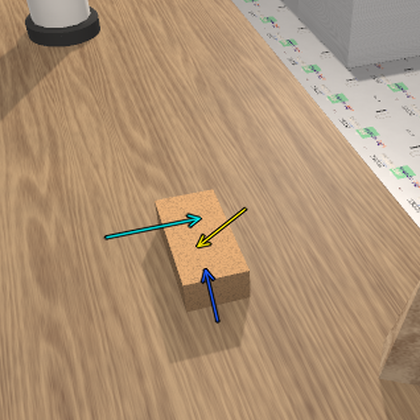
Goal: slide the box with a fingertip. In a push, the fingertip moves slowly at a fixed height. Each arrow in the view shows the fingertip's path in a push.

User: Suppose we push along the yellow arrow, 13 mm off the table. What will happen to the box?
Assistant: It slides, and turns counterclockwise by about 20° (seen from above).
